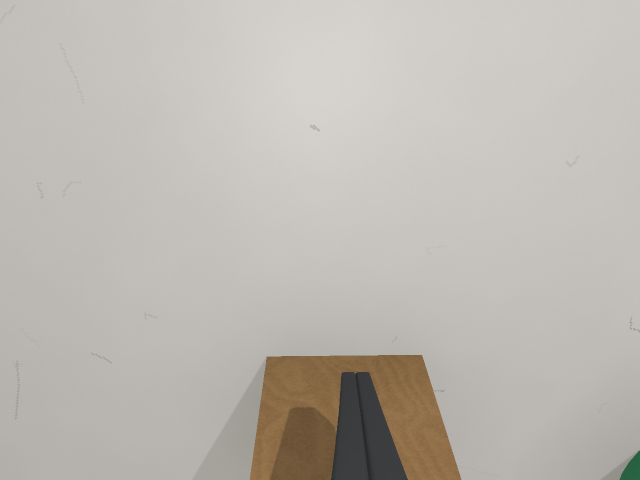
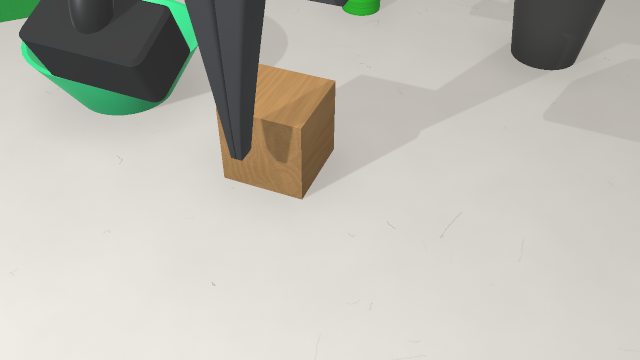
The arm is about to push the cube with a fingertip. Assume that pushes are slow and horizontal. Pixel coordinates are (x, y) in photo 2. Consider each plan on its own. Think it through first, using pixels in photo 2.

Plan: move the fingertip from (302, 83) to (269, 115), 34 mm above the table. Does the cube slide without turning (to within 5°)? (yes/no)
Center of mass: (279, 129)
Looking along the push, its line passes 10 mm right of the center of mass.
Pushing on the right turns it counterclockwise.
Answer: no

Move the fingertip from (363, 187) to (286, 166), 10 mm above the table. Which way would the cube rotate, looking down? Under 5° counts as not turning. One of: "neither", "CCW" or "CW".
Center of mass: (279, 129)
Looking along the push, its line passes 13 mm left of the center of mass.
Pushing on the left turns it clockwise.
Answer: CW
